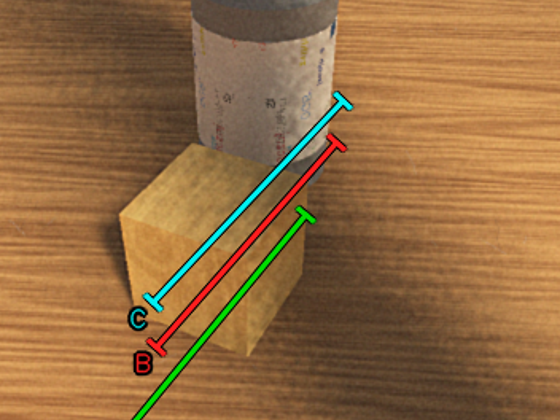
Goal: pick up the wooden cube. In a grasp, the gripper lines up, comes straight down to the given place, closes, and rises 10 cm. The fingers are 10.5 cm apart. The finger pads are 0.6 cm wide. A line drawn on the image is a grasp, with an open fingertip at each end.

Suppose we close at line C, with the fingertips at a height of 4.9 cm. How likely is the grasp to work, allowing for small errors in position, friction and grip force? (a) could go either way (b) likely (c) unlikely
c
